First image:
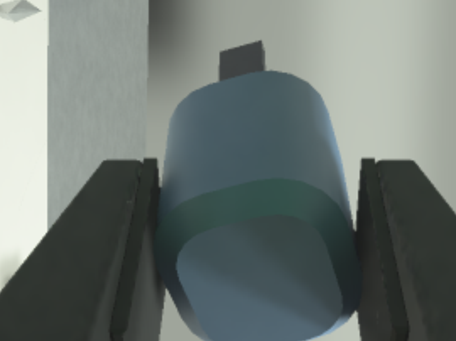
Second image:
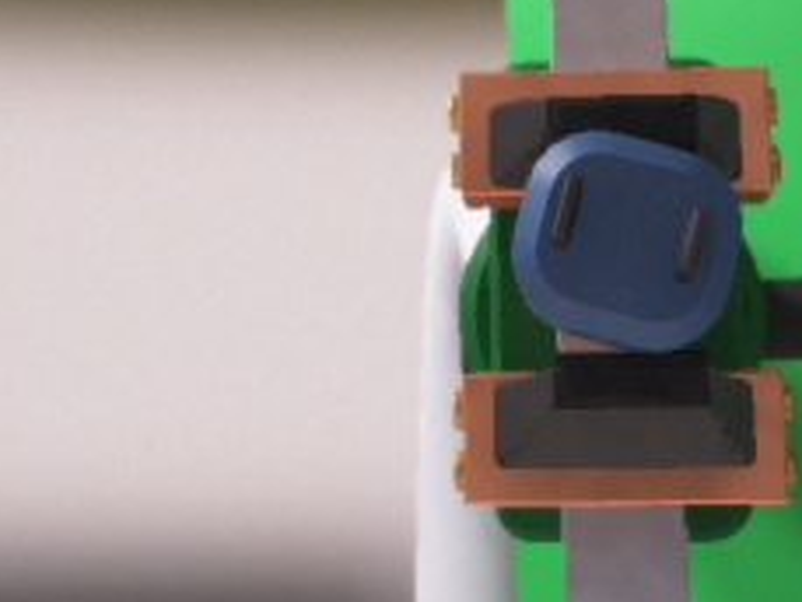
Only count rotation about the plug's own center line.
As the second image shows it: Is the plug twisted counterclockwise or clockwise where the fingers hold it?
clockwise

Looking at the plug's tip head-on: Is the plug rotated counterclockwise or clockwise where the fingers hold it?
clockwise
